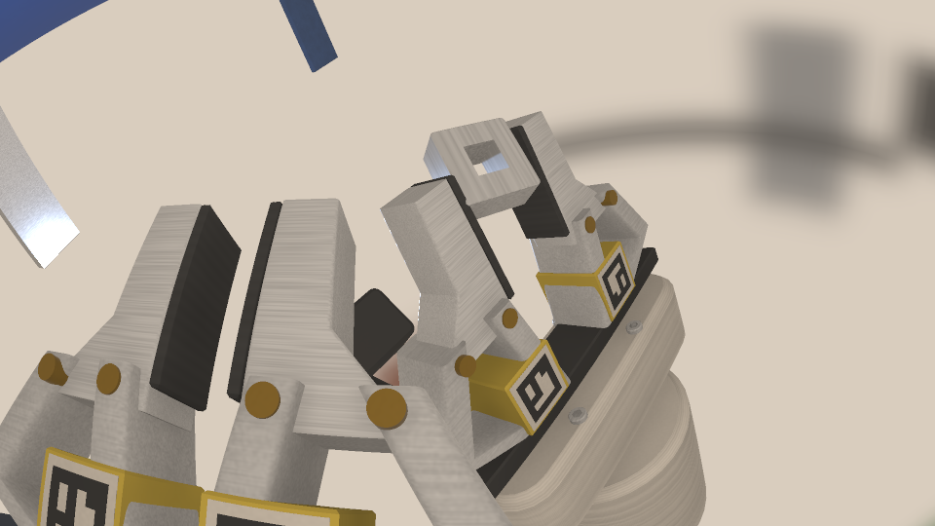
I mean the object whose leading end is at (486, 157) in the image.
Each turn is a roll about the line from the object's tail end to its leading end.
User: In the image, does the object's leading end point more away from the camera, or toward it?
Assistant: toward

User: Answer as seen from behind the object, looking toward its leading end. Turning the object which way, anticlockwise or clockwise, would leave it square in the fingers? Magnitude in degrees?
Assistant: 22.1° clockwise

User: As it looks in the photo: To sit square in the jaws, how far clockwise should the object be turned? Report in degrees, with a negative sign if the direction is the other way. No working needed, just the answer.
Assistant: -22.1
